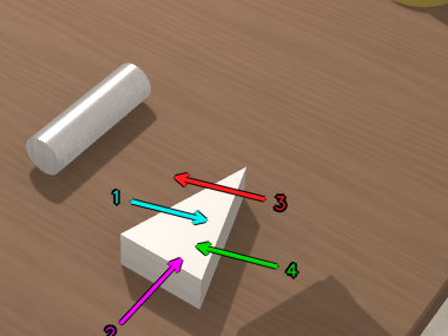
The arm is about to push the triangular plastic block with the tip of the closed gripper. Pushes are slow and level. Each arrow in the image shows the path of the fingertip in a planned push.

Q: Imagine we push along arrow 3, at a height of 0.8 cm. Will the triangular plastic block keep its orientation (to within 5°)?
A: No.

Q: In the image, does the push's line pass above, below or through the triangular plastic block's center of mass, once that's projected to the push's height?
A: Above it

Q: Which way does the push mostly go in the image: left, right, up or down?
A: left

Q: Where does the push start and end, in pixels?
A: From (263, 198) to (176, 177)
